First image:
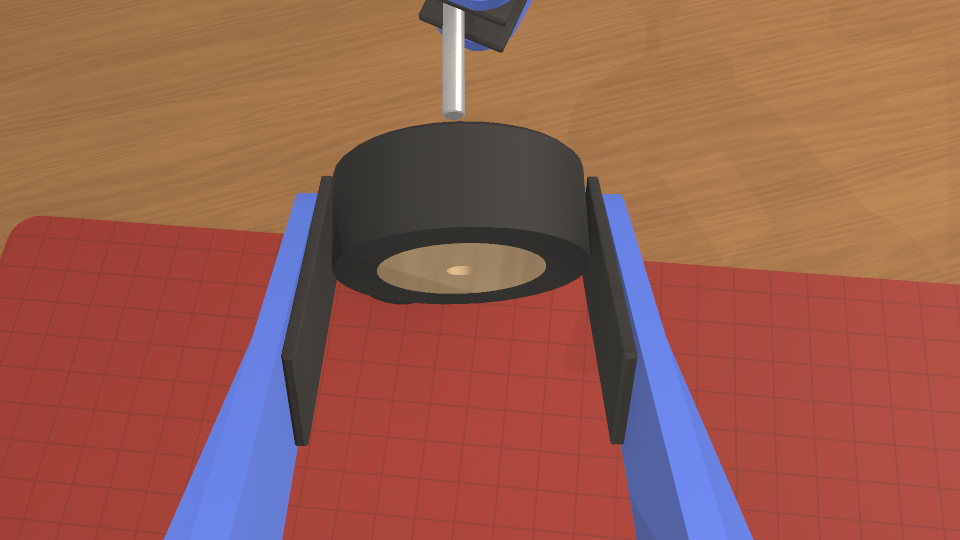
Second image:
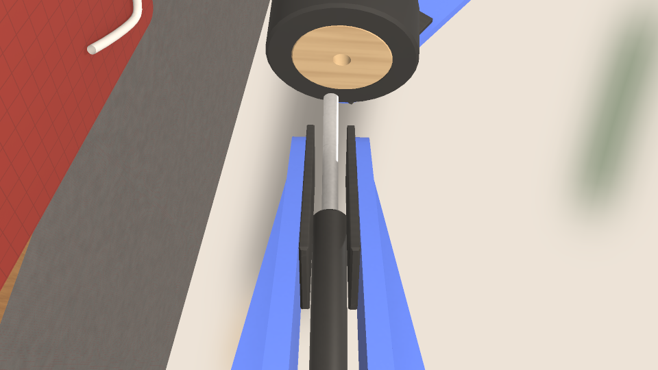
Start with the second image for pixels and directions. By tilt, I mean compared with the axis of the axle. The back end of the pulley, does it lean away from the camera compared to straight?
No

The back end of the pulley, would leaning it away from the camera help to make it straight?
Yes

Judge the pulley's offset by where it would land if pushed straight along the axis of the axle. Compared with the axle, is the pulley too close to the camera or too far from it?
Too close

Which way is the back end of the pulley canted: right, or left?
It's canted right.

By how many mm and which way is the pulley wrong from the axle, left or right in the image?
2.8 mm right
